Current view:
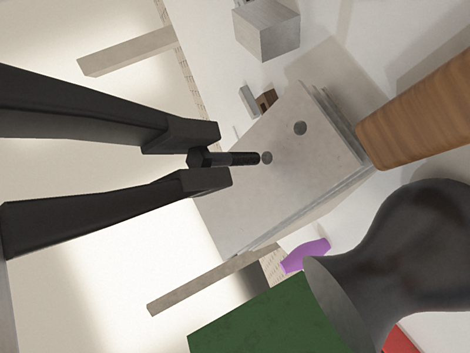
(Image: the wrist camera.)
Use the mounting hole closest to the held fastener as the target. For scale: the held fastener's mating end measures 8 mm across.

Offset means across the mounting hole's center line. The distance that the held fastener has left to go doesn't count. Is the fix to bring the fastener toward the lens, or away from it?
Toward the lens, 1.6 mm.
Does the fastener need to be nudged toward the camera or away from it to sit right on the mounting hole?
Toward it
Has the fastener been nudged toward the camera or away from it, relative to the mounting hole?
Away from it
